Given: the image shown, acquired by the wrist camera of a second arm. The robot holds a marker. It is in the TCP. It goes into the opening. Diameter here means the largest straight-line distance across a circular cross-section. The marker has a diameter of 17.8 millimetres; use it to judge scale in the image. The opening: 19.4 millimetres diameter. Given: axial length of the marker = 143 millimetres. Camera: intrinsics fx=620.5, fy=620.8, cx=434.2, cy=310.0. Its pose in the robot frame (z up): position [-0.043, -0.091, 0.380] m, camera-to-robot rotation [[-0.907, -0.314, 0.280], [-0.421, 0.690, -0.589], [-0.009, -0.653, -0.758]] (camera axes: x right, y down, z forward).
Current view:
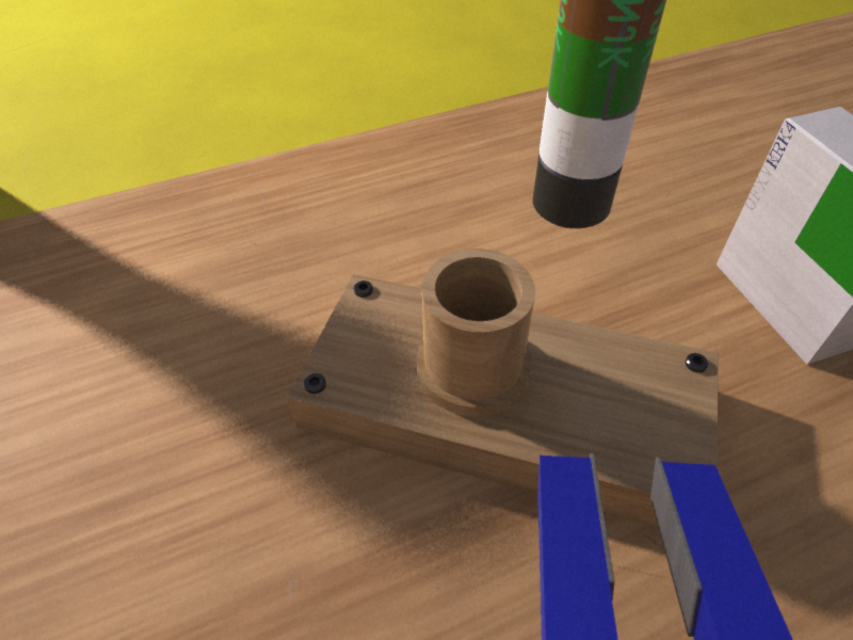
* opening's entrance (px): (478, 287)
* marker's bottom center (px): (570, 205)
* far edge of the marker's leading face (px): (572, 184)
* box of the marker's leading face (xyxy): [536, 184, 605, 228]
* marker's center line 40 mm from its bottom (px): (605, 33)
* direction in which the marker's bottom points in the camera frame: [0.01, 0.65, 0.76]
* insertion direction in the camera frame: [0.01, 0.65, 0.76]
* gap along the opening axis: 8.4 mm
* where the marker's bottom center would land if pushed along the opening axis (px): (565, 233)
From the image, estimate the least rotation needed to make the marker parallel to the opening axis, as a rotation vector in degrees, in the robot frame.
[0, 0, 0]
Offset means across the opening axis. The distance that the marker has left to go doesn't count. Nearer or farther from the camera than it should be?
farther
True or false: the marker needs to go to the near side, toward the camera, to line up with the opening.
True
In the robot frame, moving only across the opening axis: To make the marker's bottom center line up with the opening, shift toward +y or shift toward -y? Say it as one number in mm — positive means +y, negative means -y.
25.2
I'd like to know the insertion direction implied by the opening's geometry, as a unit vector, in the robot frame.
[0.00, 0.00, -1.00]
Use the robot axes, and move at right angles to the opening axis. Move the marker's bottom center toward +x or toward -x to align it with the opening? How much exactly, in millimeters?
+x, 12.2 mm
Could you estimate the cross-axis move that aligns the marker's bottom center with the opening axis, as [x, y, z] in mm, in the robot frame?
[12.2, 25.2, 0.0]
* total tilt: 0°
